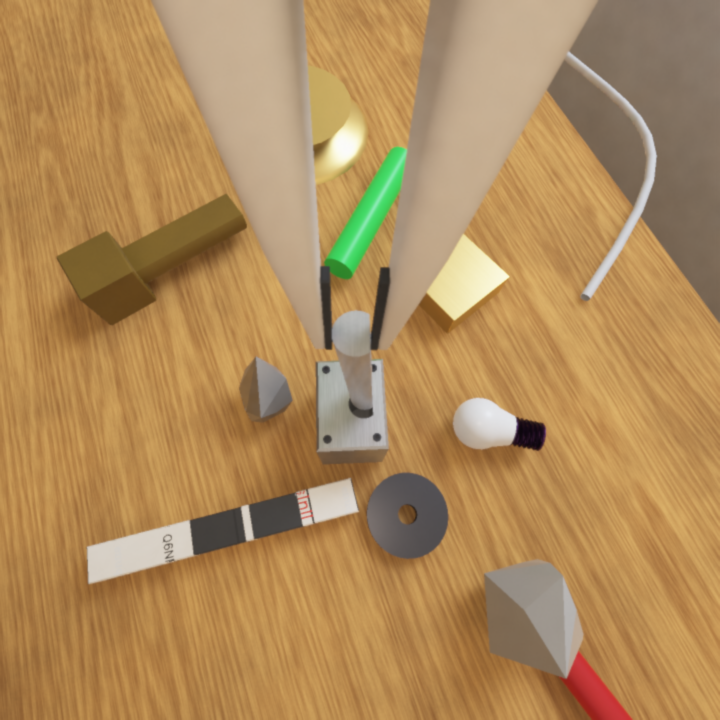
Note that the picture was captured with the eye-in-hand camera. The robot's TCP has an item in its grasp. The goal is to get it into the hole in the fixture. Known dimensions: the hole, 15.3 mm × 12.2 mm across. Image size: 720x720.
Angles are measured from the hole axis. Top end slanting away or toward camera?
toward
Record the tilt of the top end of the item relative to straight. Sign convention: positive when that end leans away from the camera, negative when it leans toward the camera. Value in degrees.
-4.9°
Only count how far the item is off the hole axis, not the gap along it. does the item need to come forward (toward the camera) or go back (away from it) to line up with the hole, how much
forward, 3.7 mm
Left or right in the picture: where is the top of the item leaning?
Left
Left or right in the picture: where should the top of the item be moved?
Right
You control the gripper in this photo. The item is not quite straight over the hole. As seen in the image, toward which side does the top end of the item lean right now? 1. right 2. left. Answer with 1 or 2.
2
